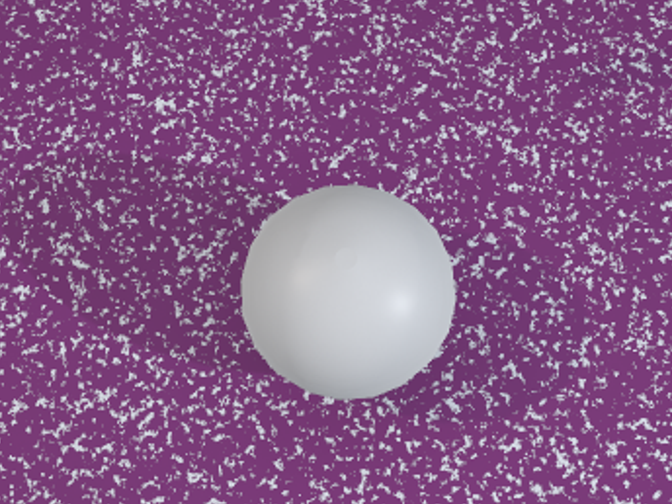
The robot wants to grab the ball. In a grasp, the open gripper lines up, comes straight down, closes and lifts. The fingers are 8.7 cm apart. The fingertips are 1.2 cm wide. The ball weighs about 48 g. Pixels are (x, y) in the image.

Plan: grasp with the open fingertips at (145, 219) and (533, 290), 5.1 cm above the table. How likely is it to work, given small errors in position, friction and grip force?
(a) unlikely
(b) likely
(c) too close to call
a
